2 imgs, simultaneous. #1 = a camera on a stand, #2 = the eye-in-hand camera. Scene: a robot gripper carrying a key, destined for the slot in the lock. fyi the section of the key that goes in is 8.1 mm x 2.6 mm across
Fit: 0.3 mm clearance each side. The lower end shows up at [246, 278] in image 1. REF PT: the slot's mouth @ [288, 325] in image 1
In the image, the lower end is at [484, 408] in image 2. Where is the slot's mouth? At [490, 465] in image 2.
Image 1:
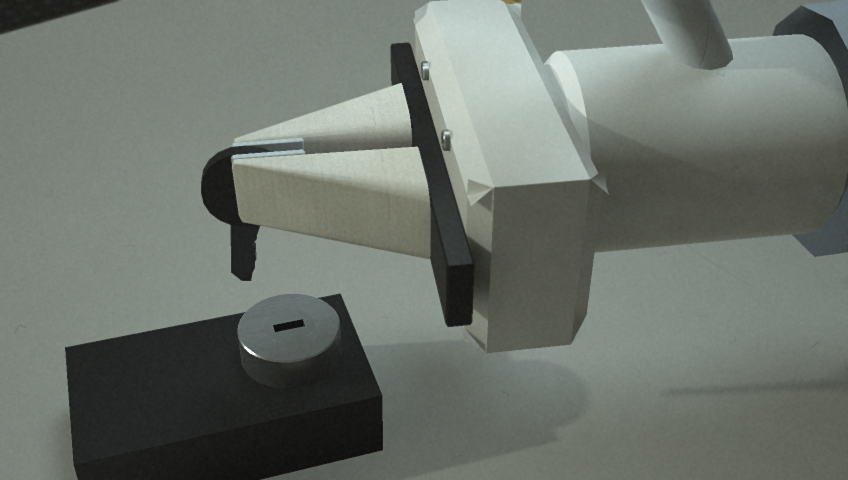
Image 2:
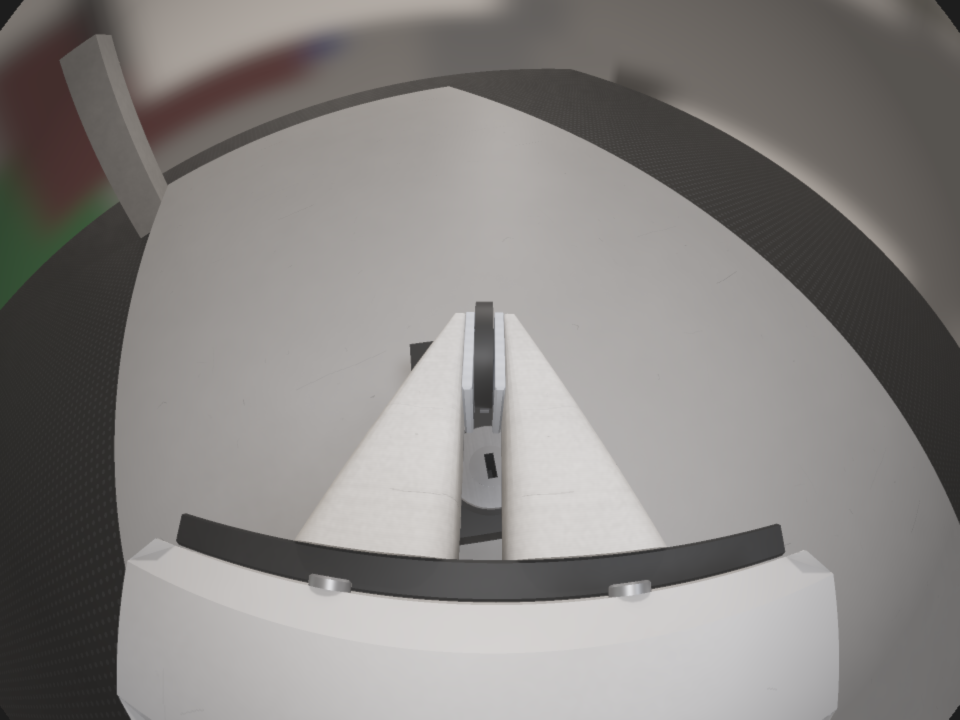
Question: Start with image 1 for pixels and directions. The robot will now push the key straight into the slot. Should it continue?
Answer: No. Swing the key's top 5° to the left, pivoting on its lower end. Turn it 10° anticlockwise, as seen from its top. Shift the key 1.02 cm to the right and 0.20 cm further from the camera. Then push it straight in.
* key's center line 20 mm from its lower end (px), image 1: [246, 218]
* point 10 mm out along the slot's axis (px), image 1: [286, 298]
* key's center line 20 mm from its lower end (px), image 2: [484, 376]
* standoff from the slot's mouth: 2.04 cm
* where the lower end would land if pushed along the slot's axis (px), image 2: [483, 437]
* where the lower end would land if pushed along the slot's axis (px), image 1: [253, 334]
